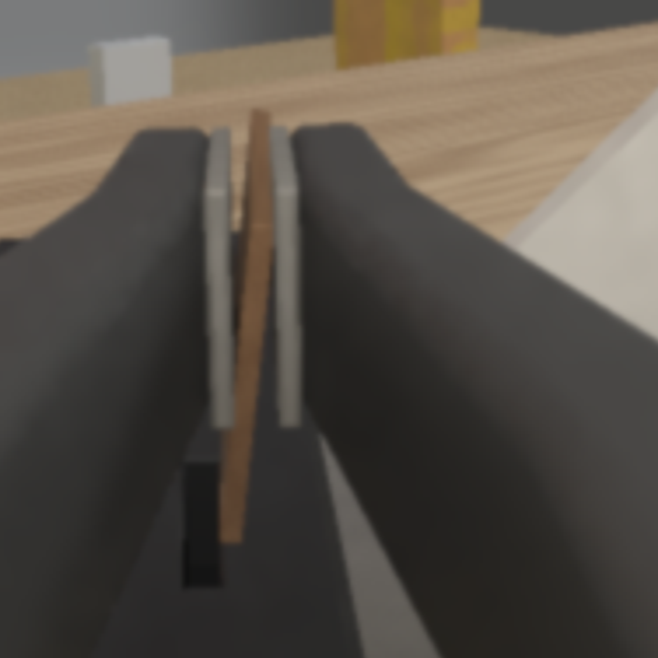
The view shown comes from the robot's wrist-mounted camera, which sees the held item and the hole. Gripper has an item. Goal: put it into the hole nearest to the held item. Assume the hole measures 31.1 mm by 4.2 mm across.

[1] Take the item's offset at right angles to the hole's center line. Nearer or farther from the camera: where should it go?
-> farther

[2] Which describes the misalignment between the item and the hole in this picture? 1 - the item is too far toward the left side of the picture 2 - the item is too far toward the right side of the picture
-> 2

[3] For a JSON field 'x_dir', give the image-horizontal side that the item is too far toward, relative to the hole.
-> right

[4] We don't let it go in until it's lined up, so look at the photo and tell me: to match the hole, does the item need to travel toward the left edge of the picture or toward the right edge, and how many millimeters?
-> Toward the left edge, 4 mm

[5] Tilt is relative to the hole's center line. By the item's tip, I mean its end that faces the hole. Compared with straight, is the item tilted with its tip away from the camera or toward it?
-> It's tilted with its tip away from the camera.

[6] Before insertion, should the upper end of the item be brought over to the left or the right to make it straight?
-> left
